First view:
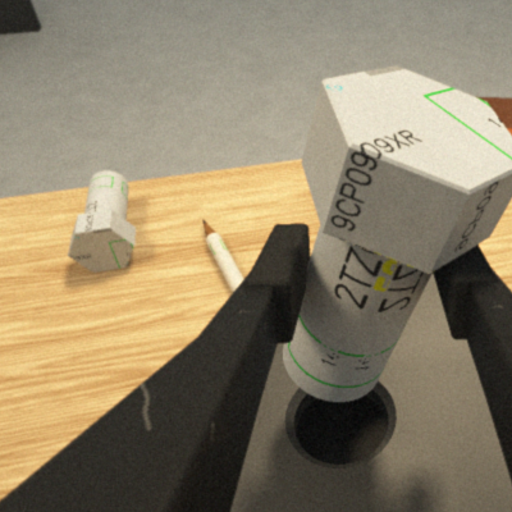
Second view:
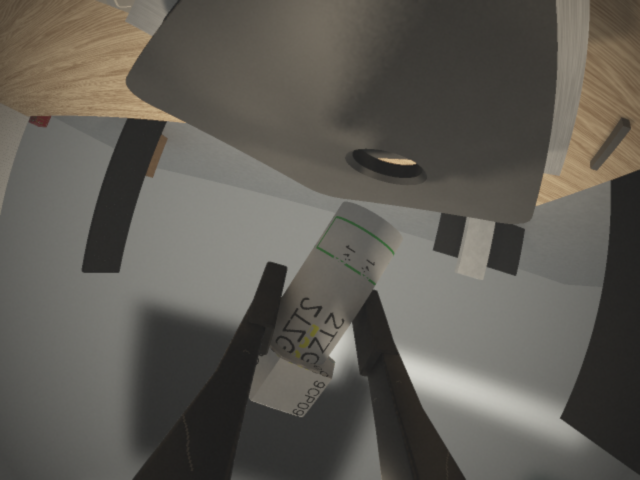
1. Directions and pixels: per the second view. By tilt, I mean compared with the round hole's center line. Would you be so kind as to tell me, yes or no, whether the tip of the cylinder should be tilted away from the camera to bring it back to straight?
No
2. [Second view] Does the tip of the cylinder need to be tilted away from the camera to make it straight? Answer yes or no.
no
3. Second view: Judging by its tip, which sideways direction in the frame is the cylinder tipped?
Right
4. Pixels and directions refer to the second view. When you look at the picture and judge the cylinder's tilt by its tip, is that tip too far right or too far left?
The tip is too far right.
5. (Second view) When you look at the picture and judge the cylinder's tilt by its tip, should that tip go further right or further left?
The tip should go further left.
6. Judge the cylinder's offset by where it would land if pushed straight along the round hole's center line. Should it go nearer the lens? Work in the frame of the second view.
Yes
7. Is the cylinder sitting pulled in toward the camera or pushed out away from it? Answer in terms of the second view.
Pushed out away from the camera, 4.9 mm.
